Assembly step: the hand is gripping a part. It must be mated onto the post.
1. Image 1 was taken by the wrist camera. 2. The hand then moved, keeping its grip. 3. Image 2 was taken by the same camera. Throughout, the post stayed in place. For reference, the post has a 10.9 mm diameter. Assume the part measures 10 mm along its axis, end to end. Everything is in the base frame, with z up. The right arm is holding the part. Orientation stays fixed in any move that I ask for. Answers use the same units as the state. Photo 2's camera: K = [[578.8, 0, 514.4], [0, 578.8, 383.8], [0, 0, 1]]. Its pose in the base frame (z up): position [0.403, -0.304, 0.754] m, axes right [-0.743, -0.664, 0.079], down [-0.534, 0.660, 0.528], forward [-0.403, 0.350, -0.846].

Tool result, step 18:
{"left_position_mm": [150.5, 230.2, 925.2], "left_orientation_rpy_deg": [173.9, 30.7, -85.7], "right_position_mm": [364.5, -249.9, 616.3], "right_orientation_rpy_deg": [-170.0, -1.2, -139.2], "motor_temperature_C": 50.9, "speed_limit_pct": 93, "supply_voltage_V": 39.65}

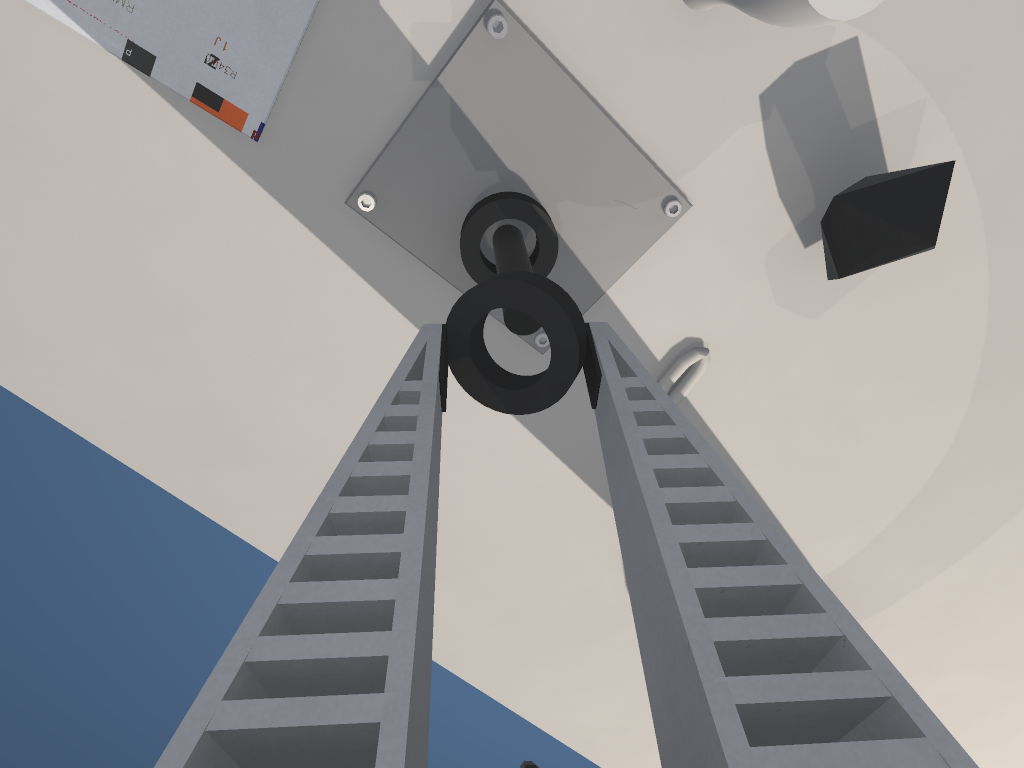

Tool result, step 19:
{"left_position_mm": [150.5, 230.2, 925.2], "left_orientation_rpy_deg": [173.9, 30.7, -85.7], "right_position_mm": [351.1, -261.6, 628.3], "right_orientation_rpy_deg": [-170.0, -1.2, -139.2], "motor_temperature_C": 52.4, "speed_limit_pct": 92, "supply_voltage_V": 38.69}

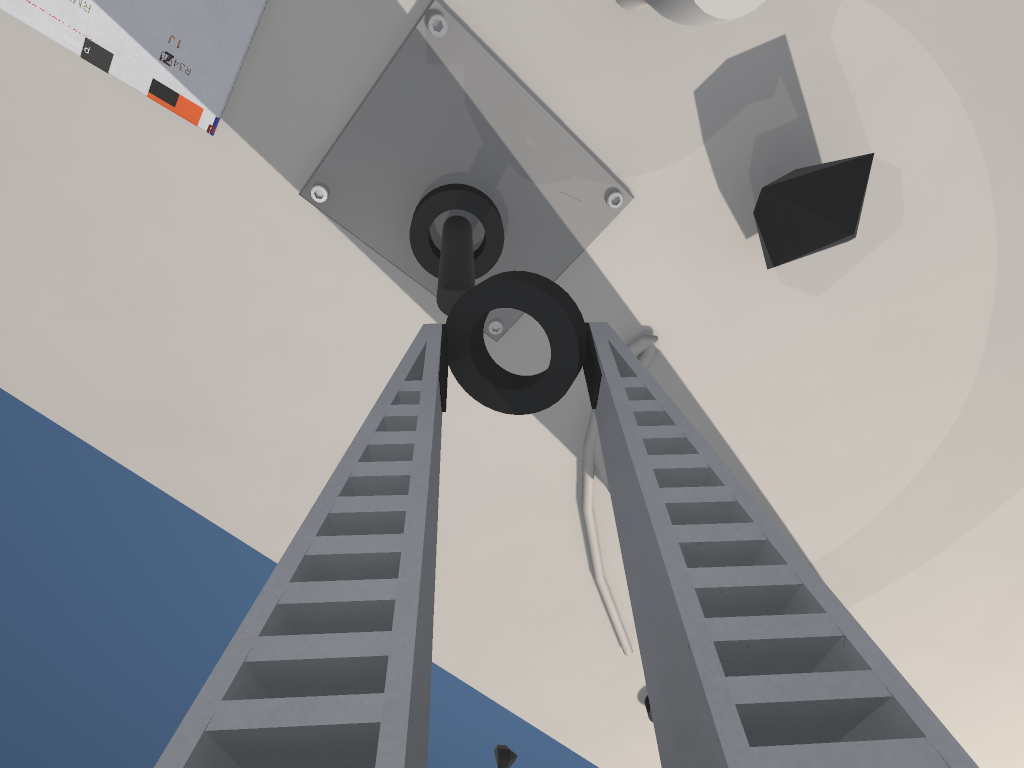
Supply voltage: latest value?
38.69 V
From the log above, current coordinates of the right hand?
[351.1, -261.6, 628.3]
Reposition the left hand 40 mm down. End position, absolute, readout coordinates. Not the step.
[150.5, 230.2, 885.2]
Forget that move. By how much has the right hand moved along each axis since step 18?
[-13.4, -11.7, 12.0]
